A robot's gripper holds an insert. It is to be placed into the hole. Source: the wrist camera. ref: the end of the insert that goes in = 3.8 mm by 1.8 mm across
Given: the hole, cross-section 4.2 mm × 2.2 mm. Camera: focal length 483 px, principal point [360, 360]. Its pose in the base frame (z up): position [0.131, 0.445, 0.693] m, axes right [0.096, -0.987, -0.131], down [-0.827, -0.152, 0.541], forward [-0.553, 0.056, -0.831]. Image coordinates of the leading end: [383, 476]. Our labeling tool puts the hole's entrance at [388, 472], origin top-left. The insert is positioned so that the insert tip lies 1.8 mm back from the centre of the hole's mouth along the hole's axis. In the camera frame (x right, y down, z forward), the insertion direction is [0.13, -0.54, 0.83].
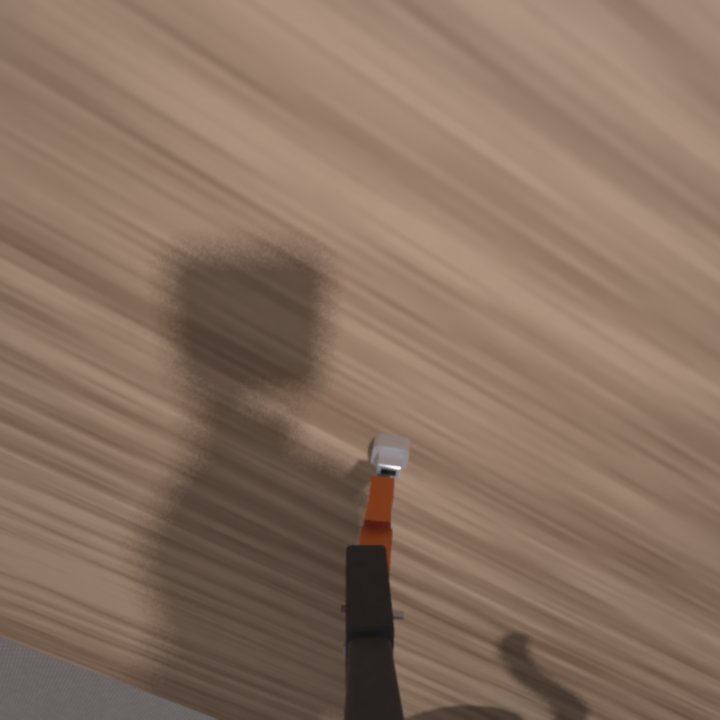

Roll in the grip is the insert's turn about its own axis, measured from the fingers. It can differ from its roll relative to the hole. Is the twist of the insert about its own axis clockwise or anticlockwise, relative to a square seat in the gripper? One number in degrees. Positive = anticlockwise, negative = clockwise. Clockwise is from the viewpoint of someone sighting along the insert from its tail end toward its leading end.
0

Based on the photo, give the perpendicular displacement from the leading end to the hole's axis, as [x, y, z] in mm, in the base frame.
[0.1, -1.2, 0.0]

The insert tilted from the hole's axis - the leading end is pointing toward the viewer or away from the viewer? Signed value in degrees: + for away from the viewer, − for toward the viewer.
12

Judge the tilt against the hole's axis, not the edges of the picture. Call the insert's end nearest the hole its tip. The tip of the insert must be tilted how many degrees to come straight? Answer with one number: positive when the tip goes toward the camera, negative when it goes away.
+12°

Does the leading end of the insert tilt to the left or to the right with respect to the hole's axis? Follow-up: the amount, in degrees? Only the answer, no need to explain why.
0°

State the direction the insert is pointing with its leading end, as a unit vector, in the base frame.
[-0.21, -0.01, -0.98]

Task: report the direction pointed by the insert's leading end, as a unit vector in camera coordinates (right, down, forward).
[0.11, -0.36, 0.93]

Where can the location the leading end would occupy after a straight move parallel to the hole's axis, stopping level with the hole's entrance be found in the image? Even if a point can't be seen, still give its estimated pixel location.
[384, 471]

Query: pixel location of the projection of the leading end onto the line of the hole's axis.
[387, 477]
